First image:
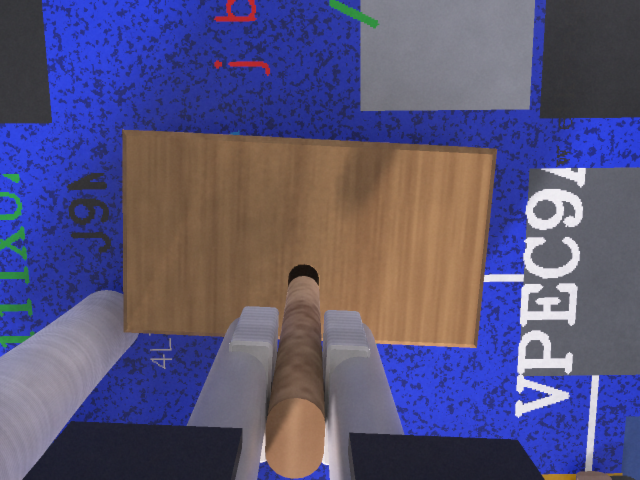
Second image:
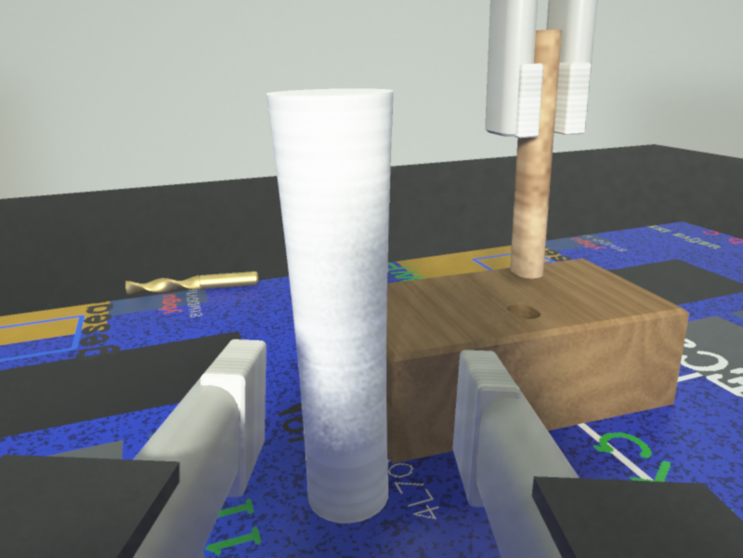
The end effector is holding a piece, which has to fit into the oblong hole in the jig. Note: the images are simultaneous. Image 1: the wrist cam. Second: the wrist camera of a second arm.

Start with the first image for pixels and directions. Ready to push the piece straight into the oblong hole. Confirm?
Yes. It's lined up and straight, so slide it straight in.
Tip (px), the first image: [303, 298]
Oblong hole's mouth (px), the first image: [303, 286]
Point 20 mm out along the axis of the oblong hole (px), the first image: [302, 306]
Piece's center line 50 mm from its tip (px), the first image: [298, 376]
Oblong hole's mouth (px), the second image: [523, 310]
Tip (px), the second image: [526, 271]
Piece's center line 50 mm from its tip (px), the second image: [537, 111]
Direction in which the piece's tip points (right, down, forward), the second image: [0.02, 0.94, 0.34]
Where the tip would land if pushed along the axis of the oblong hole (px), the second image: [523, 310]
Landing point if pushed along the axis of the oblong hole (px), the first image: [303, 285]
